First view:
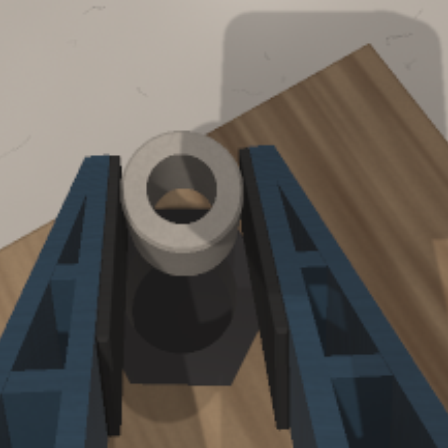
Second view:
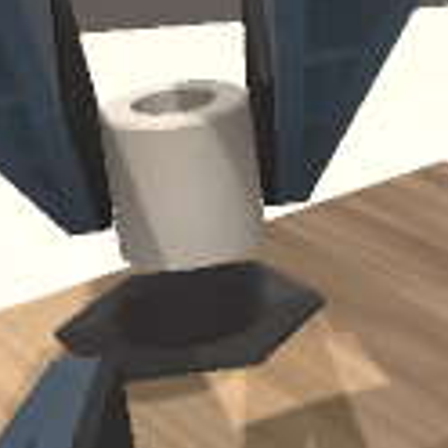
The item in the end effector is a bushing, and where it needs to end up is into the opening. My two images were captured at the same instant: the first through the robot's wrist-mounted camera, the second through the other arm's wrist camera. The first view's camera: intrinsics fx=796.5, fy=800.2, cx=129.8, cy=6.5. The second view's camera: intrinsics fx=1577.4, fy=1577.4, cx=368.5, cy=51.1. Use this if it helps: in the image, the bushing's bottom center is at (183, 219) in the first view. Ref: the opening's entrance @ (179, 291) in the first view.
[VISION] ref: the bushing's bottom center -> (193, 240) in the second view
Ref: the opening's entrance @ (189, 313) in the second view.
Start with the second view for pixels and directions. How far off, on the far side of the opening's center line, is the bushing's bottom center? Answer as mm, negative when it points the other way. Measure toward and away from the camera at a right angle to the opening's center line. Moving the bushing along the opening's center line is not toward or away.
11.6
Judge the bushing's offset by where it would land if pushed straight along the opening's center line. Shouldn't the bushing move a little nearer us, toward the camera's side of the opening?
Yes
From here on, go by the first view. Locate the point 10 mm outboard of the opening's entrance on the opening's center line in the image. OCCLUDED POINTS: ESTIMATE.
(178, 281)
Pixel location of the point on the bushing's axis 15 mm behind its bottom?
(182, 196)
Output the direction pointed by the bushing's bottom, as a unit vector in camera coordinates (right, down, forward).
[0.08, 0.48, 0.87]
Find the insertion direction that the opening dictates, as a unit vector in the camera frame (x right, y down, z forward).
[0.08, 0.48, 0.87]
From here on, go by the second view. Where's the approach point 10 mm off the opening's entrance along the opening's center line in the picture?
(179, 241)
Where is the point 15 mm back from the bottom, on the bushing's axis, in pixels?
(178, 135)
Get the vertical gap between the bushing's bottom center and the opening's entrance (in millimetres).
5.3 mm
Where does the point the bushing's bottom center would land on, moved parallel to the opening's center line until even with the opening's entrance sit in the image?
(198, 276)
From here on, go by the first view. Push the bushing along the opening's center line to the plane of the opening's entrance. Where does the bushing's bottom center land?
(184, 226)
